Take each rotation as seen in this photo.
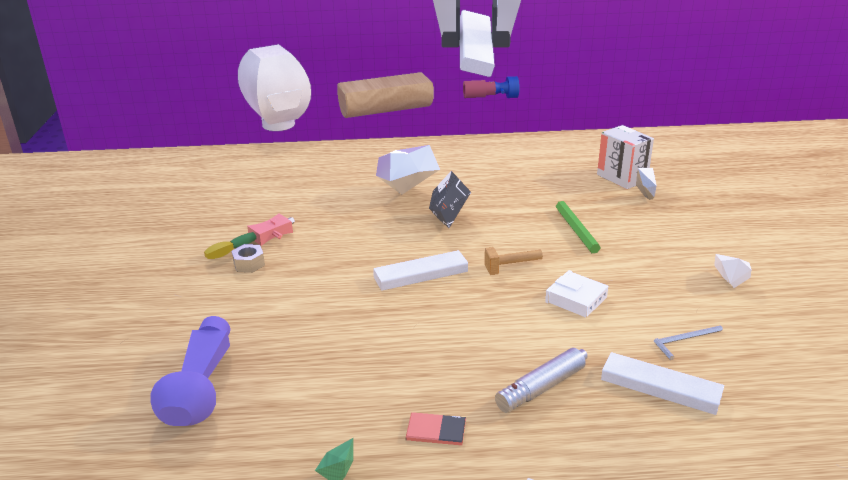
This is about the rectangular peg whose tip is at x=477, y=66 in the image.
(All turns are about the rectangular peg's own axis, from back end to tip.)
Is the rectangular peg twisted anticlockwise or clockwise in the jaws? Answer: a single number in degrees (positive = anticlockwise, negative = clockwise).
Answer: -15

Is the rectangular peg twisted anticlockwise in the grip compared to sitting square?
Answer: No
